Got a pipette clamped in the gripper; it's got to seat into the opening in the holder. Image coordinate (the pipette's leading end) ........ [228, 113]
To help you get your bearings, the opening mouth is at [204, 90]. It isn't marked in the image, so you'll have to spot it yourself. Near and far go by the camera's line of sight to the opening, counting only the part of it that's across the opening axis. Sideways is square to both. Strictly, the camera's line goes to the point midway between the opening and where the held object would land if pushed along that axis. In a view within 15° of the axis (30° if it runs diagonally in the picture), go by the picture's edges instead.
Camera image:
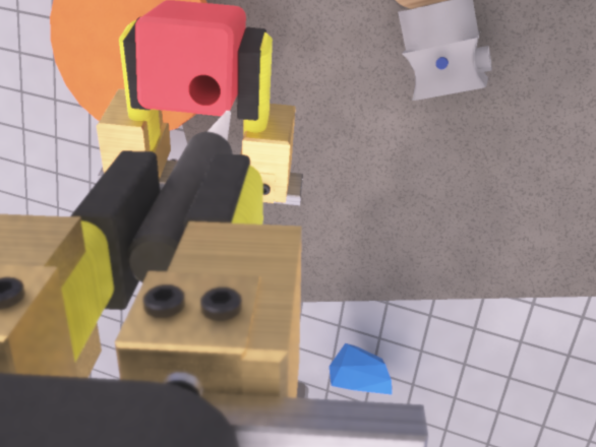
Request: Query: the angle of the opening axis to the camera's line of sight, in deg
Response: 21
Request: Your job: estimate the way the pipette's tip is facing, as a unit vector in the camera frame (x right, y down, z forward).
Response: [0.06, -0.43, 0.90]
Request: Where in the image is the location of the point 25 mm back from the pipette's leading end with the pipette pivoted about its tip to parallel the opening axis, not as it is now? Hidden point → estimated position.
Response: [214, 141]
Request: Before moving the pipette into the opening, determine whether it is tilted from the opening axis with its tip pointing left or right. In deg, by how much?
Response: 0°
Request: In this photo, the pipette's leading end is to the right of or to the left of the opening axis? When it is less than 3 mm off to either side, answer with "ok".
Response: Right
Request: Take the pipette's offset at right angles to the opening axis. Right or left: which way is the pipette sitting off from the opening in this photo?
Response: right
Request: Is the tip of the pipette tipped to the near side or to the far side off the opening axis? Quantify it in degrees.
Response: 0°
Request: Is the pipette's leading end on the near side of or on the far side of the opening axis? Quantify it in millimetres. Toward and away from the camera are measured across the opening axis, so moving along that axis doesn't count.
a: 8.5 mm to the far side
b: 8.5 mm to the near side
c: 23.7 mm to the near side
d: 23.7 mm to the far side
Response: b
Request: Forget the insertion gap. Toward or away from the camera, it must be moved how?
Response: Away from the camera
